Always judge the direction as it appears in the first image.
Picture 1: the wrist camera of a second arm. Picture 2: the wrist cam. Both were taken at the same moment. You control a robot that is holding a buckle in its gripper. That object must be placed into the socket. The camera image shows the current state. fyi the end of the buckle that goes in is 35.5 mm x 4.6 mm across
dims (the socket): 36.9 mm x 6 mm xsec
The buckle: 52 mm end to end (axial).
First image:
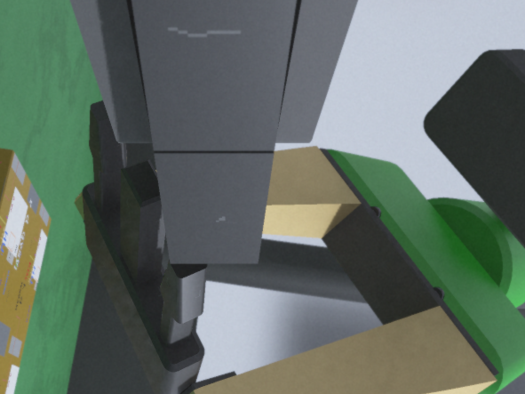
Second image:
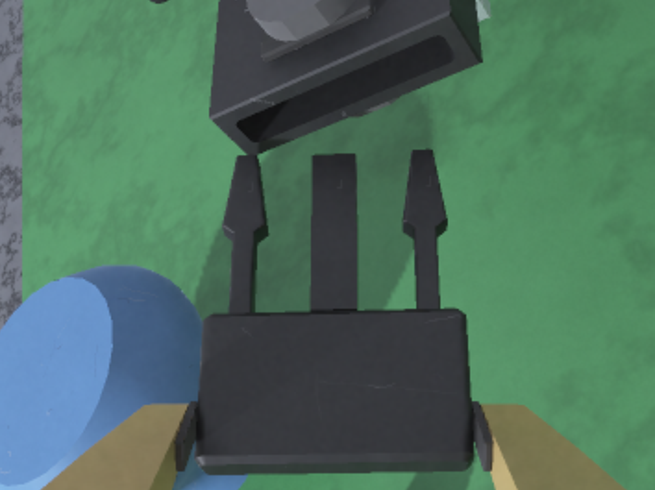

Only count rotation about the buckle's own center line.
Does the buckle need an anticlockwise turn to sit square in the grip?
yes
